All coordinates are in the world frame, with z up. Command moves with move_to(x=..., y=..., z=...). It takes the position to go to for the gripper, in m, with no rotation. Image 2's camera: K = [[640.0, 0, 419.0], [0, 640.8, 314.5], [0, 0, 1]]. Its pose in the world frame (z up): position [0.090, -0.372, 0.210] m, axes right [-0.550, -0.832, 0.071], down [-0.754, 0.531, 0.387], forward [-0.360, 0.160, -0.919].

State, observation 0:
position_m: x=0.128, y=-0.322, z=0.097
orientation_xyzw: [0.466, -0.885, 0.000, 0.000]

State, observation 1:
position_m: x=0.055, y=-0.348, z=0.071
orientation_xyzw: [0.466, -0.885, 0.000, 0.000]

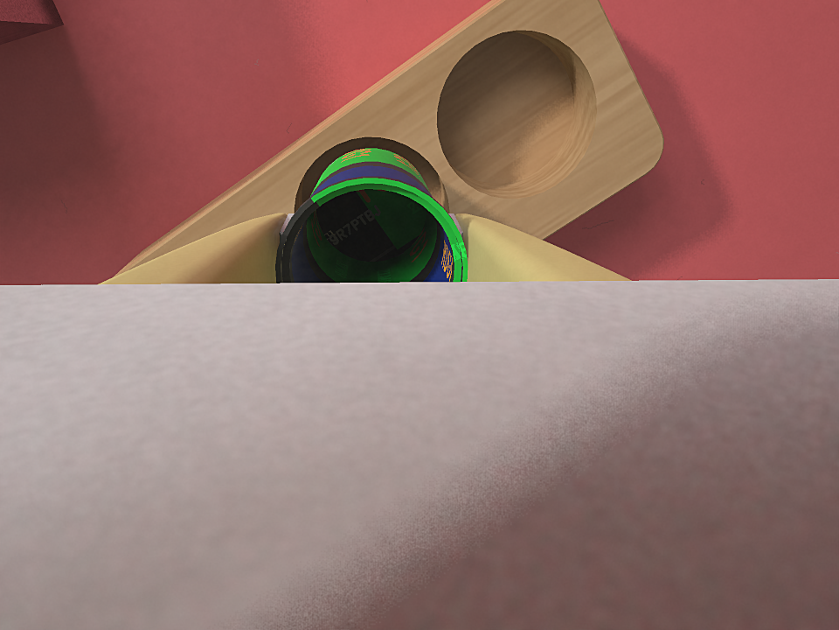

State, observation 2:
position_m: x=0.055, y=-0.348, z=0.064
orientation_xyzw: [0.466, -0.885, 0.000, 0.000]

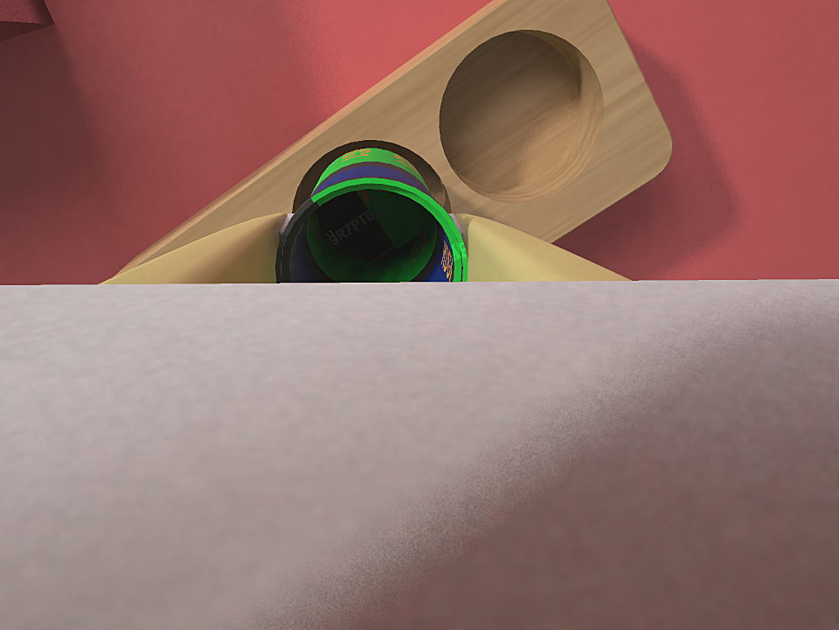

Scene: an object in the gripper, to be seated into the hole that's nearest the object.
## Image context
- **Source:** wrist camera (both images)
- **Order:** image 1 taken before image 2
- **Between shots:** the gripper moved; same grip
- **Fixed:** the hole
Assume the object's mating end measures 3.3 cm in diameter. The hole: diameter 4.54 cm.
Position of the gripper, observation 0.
x=0.128, y=-0.322, z=0.097

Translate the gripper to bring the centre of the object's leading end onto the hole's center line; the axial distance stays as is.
move_to(x=0.052, y=-0.346, z=0.064)

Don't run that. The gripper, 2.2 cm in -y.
move_to(x=0.055, y=-0.370, z=0.064)
